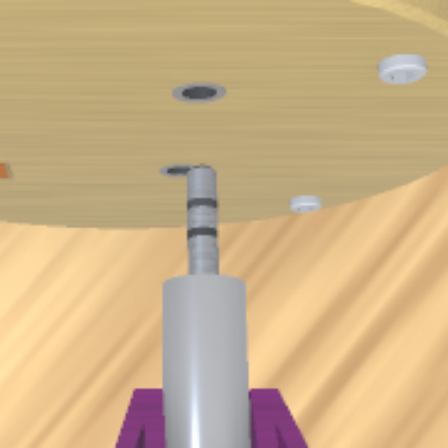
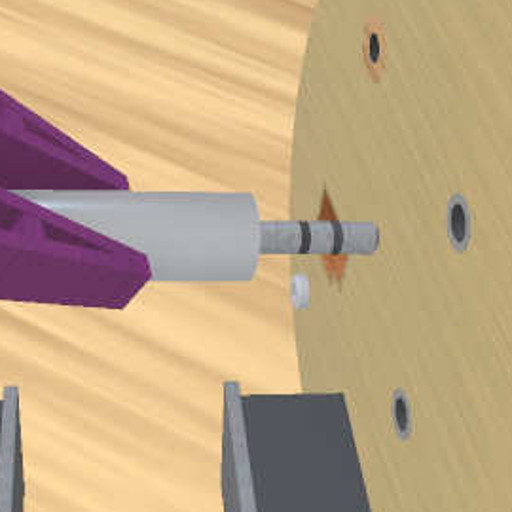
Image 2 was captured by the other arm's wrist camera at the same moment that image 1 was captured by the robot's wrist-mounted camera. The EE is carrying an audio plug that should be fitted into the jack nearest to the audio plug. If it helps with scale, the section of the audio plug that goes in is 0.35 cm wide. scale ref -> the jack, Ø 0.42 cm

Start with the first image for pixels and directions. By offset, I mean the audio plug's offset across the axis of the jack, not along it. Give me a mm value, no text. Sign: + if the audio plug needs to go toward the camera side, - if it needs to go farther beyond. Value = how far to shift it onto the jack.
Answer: 1
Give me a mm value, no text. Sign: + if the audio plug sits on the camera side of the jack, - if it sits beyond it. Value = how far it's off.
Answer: -1
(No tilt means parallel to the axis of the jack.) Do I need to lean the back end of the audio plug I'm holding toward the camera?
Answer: No.
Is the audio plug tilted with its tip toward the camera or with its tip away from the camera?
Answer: It's tilted 4.6° with its tip away from the camera.
